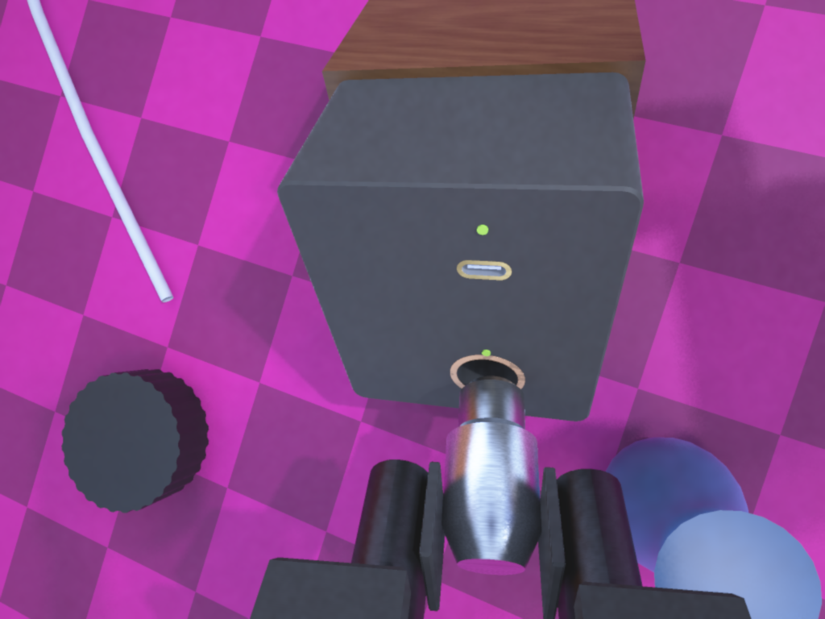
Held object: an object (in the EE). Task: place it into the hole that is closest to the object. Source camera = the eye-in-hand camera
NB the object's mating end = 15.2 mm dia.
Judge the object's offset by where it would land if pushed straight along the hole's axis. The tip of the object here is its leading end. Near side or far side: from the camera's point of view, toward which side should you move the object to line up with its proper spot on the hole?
Far side

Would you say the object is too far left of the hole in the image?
No

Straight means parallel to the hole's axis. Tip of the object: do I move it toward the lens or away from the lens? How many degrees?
Away from the lens, 2.6°

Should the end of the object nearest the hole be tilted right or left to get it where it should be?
right
